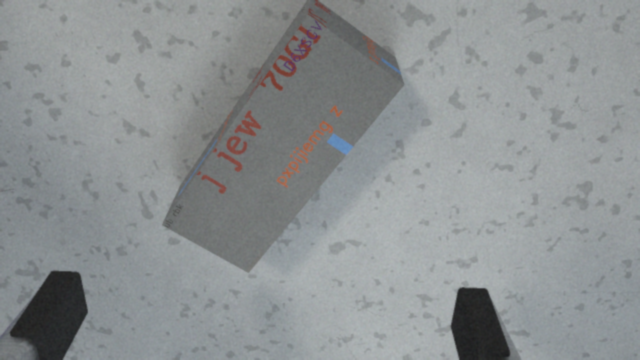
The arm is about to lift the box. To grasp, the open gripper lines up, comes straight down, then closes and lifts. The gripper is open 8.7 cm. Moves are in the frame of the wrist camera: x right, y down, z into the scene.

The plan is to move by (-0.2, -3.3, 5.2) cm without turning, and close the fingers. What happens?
It's held firmly, and lifts cleanly.
